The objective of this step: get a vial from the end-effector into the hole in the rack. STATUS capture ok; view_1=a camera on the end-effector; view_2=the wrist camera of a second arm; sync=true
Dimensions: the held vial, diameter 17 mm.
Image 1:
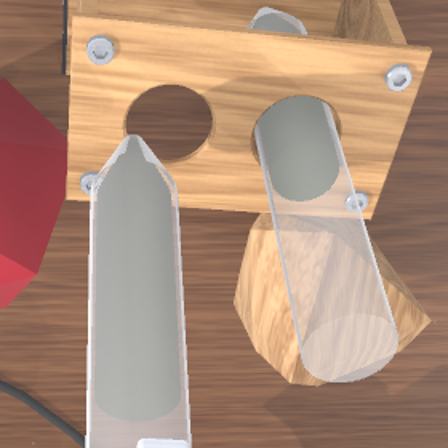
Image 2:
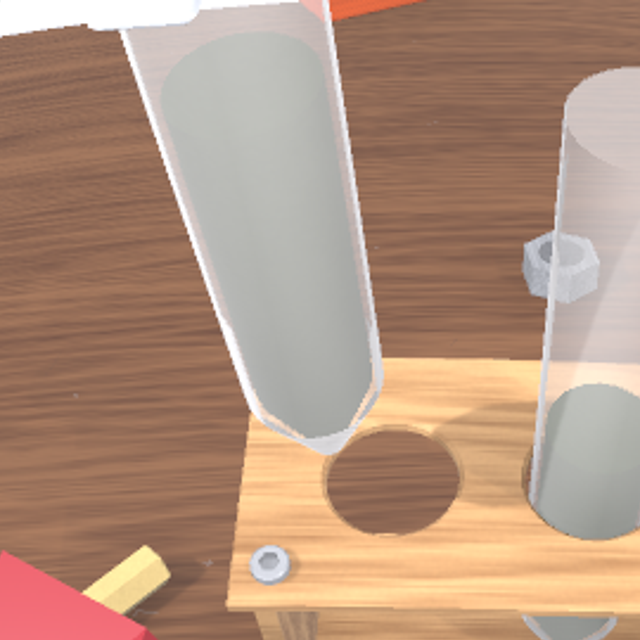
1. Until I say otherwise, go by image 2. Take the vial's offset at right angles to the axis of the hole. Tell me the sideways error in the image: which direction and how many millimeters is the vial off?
Left, 7.8 mm
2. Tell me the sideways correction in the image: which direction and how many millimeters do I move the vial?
Right, 7.8 mm
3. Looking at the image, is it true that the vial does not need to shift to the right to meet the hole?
No
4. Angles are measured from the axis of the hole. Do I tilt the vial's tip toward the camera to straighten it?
Yes.
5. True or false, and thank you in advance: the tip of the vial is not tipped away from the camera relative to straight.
False
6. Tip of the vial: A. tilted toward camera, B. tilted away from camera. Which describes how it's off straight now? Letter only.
B
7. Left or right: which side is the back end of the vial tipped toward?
Left
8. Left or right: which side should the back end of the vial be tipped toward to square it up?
Right
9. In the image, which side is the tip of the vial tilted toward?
Right
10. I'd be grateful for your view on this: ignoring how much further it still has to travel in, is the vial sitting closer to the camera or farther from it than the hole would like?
farther
